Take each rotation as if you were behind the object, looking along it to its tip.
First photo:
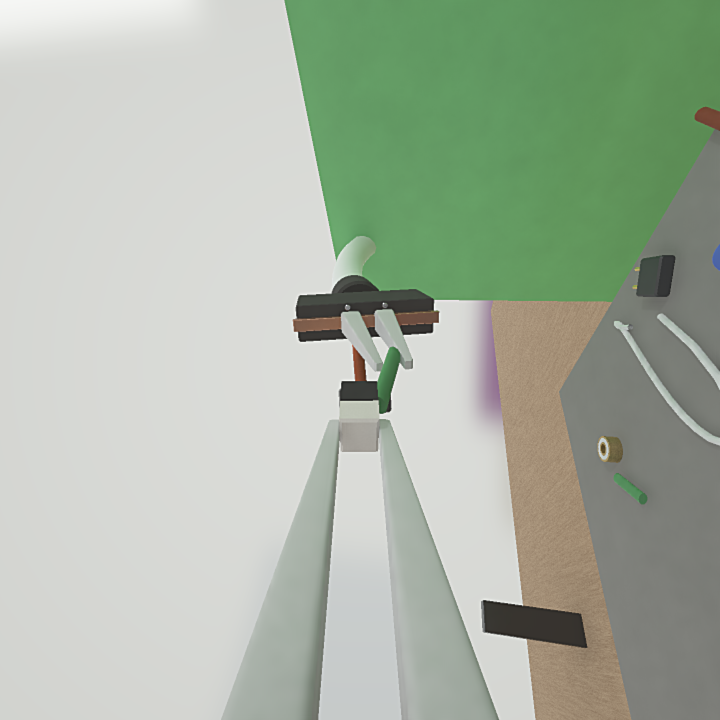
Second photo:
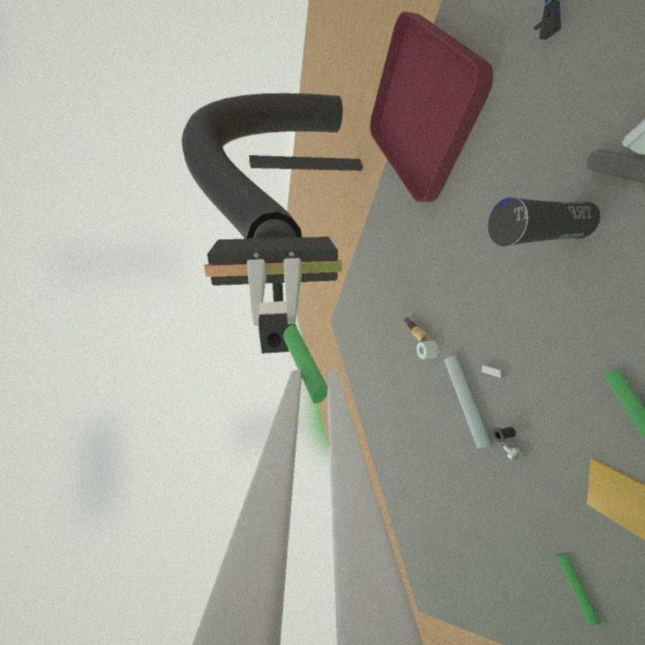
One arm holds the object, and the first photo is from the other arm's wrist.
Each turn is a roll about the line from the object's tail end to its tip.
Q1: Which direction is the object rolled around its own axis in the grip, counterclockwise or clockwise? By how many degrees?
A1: Clockwise, 21 degrees

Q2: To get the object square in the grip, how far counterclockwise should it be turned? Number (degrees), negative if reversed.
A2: 21

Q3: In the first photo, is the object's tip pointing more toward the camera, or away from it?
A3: Toward
